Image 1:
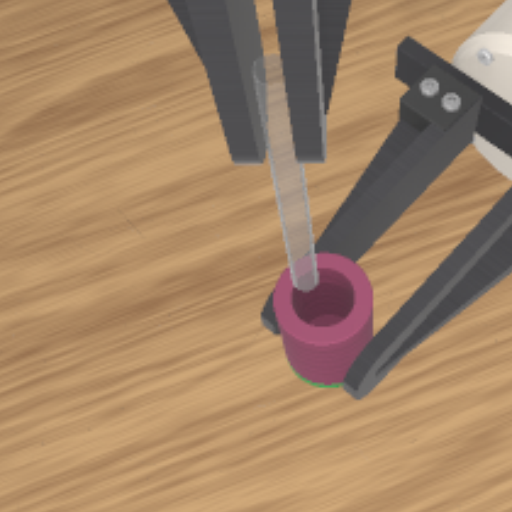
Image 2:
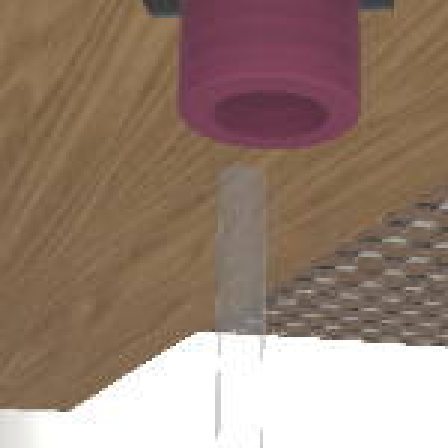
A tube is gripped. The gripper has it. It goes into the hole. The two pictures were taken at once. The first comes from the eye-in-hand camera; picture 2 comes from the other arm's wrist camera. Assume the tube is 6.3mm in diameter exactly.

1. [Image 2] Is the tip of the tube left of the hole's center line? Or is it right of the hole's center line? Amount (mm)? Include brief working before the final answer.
Tip at [243, 174], hole at [270, 115]
Gap along the axis ≈ 7.7 mm
Pushed straight in, it lands at [244, 121]
Its miss has a component of 26.2 px left
Scale that way ≈ 7.38 px/mm
Offset = 26.2 / 7.38 = 3.6 mm
=> Left, 3.6 mm
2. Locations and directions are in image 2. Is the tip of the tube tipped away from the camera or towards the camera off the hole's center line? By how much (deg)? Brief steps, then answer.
If it were straight, the tube would be seen about 69° from end-on
It's seen about 69° from end-on
Its tail end leans 69 - 69 = 0°
=> 0°
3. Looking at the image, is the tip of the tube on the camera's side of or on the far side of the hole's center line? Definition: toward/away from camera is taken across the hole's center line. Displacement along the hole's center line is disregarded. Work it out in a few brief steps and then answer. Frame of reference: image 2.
Image 2: tip at [243, 174], hole at [270, 115]
Image 1: tip at [305, 279], hole at [323, 297]
Let g be the gap along the axis, d the offset away from image 2's camera, and s the offset to the right in image 2
s ≈ -3.5 mm
In image 2 it looks 7.8 mm out along the axis: 0.91 g + 0.41 d = 7.8
In image 1 it looks -3.7 mm across the axis (right is positive): -0.82 d + 0.58 s = -3.7
Solving: g = 7.7 mm, d = 2.0 mm
=> Far side
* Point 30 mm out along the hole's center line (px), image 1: [315, 241]
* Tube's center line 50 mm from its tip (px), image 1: [287, 167]
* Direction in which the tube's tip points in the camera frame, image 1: [0.02, 0.33, 0.94]
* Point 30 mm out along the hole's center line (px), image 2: [268, 332]
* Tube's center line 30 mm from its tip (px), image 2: [240, 394]
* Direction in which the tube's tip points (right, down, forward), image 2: [-0.02, -0.96, 0.28]
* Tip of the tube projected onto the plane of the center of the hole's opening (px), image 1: [307, 292]
